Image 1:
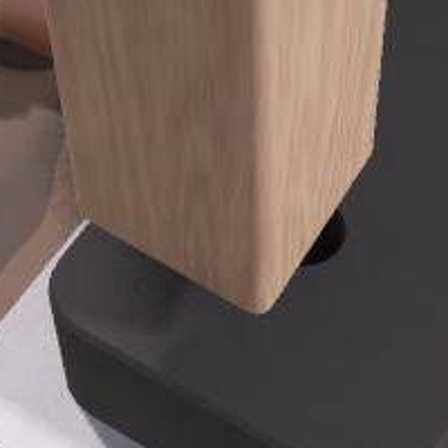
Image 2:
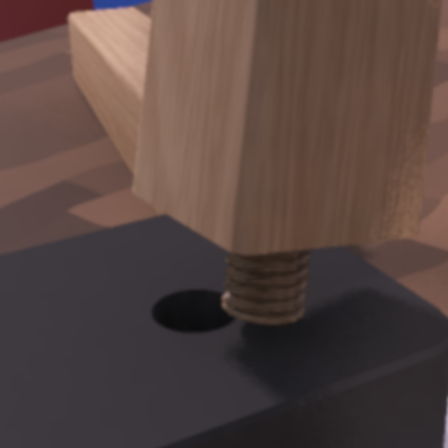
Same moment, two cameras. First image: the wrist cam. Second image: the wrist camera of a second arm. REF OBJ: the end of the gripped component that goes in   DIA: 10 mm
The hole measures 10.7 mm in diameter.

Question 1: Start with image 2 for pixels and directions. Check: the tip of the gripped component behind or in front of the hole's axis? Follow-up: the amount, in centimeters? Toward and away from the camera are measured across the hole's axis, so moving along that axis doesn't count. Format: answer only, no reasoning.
0.39 cm in front

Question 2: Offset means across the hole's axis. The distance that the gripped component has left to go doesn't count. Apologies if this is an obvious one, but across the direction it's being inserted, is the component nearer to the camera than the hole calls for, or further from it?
nearer

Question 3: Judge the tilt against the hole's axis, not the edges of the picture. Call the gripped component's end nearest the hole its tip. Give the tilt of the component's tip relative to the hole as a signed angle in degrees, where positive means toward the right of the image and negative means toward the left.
-6°

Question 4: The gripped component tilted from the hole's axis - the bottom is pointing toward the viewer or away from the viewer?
Toward

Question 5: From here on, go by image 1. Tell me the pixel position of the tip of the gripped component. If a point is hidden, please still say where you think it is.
[226, 220]

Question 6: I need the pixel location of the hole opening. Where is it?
[301, 228]

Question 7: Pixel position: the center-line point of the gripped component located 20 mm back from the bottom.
[223, 142]

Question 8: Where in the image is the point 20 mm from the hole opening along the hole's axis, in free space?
[310, 123]

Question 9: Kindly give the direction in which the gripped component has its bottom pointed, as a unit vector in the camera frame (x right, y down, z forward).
[0.09, 0.38, 0.92]

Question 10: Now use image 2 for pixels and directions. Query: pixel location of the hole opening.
[195, 310]

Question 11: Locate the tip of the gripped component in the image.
[263, 309]

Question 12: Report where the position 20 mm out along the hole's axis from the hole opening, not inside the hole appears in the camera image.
[190, 155]

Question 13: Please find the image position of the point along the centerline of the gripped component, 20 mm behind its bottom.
[280, 142]

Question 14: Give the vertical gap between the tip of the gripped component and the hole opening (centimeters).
0.22

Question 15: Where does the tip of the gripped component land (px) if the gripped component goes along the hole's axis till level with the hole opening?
[263, 326]

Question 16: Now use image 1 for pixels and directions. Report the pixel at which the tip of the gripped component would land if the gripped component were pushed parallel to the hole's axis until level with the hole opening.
[226, 230]

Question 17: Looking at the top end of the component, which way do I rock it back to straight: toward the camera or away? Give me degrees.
Away from the camera, 11°

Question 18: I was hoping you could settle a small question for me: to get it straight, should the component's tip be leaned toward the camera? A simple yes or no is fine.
Yes
